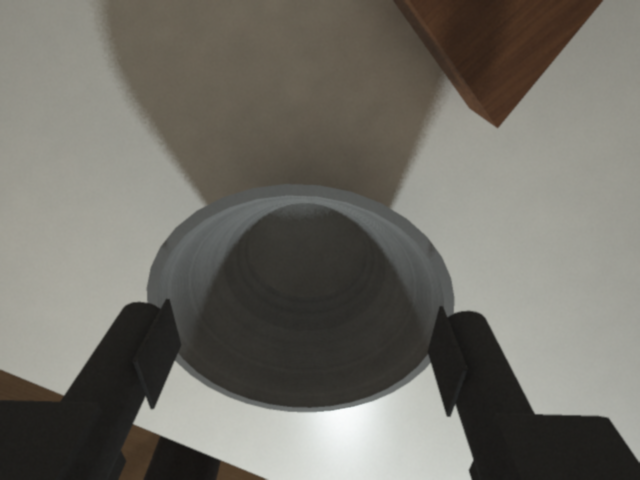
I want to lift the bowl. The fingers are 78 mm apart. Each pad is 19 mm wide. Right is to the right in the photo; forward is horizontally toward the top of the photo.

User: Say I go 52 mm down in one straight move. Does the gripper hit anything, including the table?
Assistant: Yes.
